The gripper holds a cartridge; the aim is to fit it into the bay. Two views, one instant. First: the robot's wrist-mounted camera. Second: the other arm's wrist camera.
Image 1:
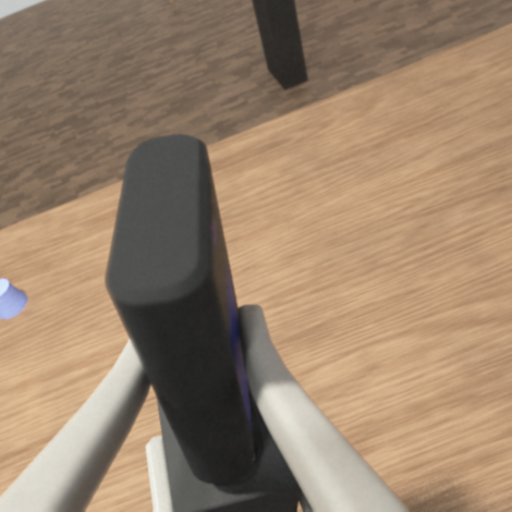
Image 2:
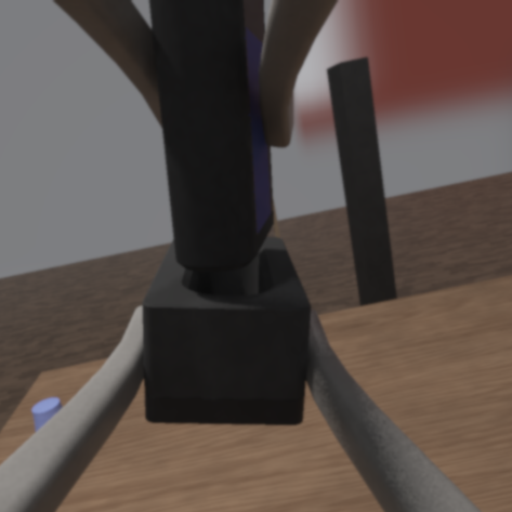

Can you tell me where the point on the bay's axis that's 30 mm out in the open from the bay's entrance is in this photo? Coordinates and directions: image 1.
(205, 323)
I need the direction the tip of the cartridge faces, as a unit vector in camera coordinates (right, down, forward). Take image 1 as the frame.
[0.15, 0.70, 0.69]
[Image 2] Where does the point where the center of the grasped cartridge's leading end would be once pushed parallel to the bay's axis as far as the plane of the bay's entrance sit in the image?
(231, 270)
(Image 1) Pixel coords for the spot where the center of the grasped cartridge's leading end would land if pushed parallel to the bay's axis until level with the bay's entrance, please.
(221, 412)
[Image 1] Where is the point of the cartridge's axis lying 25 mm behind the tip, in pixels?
(203, 344)
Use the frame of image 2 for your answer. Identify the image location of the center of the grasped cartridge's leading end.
(231, 244)
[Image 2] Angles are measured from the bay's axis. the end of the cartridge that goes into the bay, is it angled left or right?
right
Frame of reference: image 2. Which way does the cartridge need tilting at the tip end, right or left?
Left
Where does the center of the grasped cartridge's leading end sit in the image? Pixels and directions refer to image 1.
(220, 401)
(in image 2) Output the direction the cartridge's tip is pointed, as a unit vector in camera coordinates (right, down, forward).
[0.07, 0.96, 0.28]
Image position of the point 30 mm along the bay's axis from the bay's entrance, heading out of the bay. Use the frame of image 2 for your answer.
(231, 129)
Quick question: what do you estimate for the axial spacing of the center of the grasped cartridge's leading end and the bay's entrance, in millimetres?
5.8
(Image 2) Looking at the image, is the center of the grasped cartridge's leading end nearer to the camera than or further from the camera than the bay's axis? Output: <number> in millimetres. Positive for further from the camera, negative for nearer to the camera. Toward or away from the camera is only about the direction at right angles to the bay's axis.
-6.0
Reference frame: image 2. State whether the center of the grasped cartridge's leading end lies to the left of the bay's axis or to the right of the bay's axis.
Right
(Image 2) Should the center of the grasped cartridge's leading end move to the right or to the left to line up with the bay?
Left
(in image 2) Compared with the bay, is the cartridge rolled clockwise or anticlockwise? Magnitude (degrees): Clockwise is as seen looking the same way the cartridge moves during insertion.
11° clockwise
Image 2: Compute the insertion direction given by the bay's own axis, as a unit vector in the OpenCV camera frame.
[-0.03, 0.96, 0.27]
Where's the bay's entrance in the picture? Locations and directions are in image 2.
(228, 262)
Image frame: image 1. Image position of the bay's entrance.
(213, 393)
